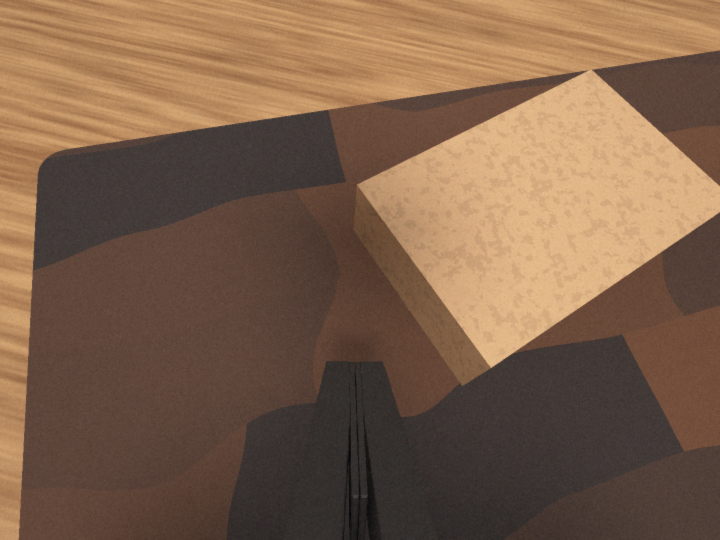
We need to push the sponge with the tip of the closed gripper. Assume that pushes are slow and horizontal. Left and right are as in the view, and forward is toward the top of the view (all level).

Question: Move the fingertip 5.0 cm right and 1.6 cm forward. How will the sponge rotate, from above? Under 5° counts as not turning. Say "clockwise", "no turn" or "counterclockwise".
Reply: counterclockwise
